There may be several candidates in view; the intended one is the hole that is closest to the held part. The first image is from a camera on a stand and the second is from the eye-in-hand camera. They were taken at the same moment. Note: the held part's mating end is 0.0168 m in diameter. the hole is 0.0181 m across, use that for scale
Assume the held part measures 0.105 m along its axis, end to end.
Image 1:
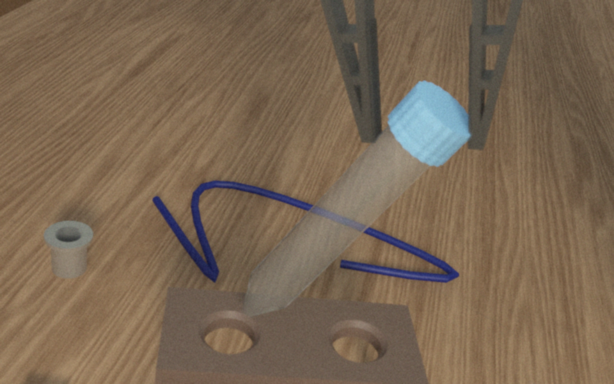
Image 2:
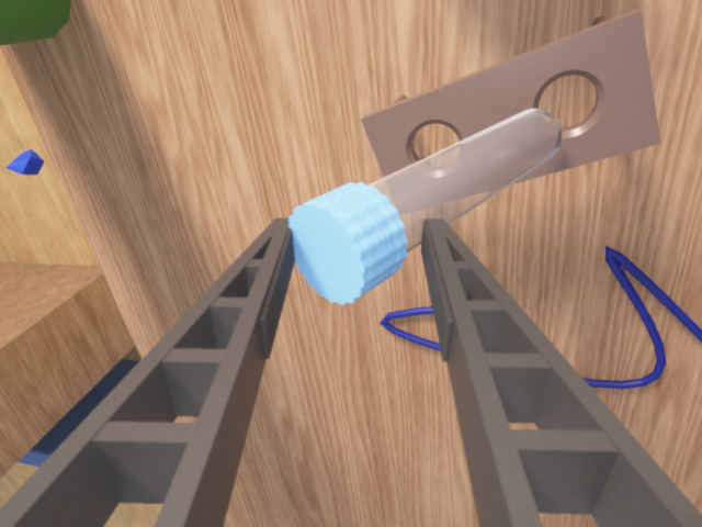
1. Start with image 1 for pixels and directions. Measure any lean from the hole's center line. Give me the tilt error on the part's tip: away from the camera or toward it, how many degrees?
Away from the camera, 7°
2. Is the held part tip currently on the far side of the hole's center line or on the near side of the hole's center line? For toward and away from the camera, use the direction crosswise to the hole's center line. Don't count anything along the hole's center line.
Far side
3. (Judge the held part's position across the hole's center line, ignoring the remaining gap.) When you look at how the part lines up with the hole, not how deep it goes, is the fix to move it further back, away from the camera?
No
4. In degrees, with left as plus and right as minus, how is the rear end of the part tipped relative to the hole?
-26°
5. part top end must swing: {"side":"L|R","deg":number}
{"side":"L","deg":26}
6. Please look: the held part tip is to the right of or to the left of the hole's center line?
Right
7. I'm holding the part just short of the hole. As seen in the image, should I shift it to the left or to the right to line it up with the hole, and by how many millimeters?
To the left, 5.1 mm
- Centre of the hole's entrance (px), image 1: (230, 331)
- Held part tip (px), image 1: (247, 311)
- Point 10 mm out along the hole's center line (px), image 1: (232, 310)
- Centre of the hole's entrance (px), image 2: (568, 105)
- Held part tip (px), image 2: (554, 125)
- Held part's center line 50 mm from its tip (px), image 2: (473, 170)
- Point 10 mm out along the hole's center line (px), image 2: (571, 112)
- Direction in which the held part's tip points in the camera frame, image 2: [0.68, -0.42, 0.60]
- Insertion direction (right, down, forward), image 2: [0.28, -0.51, 0.82]
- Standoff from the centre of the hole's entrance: 7.1 mm
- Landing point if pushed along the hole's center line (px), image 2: (553, 119)
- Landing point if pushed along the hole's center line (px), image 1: (245, 326)
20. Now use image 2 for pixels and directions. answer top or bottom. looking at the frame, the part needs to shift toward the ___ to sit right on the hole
top
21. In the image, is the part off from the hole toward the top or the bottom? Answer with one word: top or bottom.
bottom
